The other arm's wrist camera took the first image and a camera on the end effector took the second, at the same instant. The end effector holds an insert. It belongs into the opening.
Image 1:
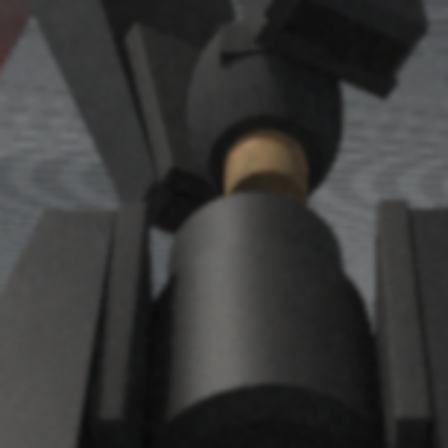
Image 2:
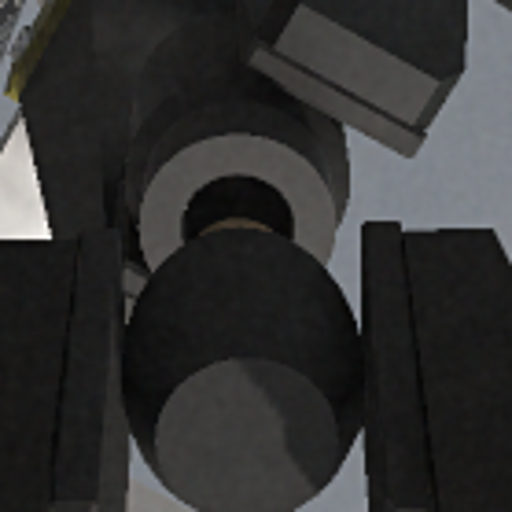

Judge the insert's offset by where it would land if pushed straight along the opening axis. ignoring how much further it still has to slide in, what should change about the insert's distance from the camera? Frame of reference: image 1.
make it closer
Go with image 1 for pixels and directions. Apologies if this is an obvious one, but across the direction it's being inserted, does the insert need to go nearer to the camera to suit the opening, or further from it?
nearer
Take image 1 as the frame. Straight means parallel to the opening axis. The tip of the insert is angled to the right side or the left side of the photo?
It is angled to the left side.
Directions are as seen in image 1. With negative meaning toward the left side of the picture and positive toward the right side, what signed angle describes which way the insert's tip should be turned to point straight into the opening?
+2°
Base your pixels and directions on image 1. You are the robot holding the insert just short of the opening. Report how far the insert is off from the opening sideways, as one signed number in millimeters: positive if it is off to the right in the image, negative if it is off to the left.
+1.3 mm
